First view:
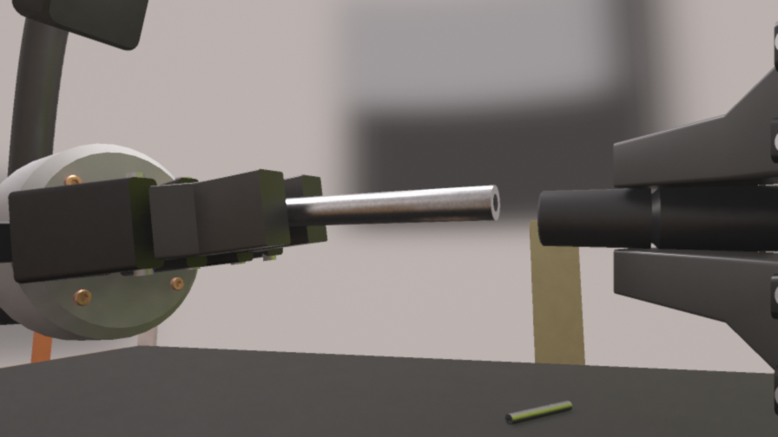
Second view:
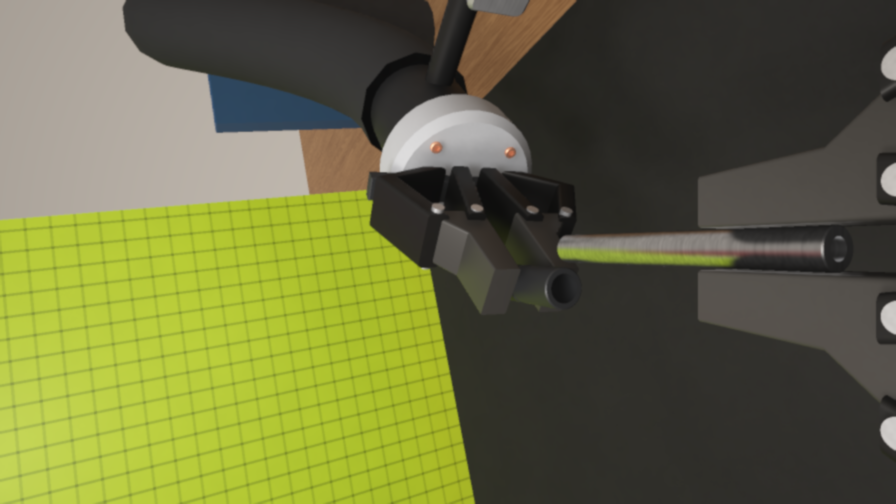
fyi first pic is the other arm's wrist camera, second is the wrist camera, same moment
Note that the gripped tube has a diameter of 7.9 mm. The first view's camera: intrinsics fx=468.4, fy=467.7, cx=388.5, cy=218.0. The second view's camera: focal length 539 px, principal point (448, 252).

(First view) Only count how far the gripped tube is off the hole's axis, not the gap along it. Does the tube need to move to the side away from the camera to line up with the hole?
Yes
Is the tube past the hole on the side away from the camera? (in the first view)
No
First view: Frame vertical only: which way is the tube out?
Toward the top
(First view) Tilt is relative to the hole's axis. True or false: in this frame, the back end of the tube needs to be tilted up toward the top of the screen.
True
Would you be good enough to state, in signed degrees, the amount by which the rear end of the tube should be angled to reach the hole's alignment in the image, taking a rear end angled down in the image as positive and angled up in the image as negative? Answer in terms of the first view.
-1.8°
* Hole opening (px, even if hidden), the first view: (541, 218)
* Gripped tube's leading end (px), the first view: (495, 202)
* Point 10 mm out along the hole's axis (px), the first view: (499, 218)
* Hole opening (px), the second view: (564, 288)
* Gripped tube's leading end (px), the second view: (569, 248)
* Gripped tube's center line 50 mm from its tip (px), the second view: (714, 248)
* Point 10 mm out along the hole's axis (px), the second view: (583, 290)
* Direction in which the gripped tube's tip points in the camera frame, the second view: [-0.38, -0.01, 0.93]
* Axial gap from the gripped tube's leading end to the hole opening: 7.9 mm
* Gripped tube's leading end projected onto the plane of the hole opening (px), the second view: (554, 248)
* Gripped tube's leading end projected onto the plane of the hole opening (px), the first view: (532, 202)
